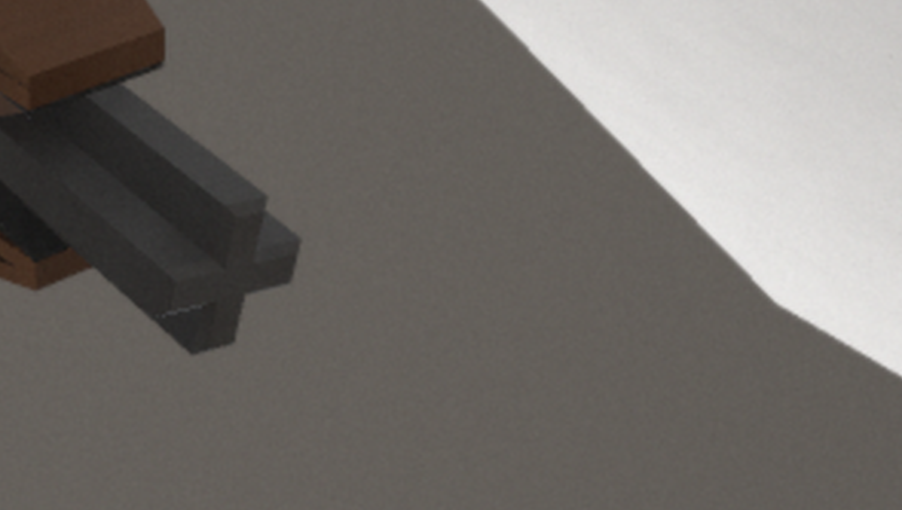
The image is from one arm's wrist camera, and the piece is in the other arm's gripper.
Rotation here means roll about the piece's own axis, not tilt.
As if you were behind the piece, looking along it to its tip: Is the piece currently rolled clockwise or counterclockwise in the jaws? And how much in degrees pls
counterclockwise, 11°
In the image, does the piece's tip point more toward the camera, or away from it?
toward
